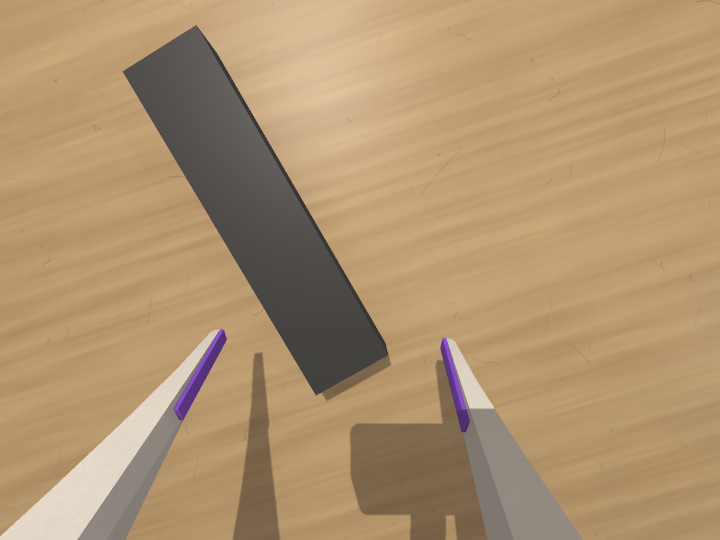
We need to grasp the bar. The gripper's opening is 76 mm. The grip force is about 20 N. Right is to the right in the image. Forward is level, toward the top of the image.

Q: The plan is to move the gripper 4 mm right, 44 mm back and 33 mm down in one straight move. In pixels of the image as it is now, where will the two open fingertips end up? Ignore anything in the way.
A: [269, 406] and [430, 413]

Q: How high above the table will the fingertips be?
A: -6 mm

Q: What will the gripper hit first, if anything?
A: The table

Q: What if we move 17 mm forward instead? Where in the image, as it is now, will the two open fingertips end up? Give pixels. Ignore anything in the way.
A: [224, 285] and [441, 293]
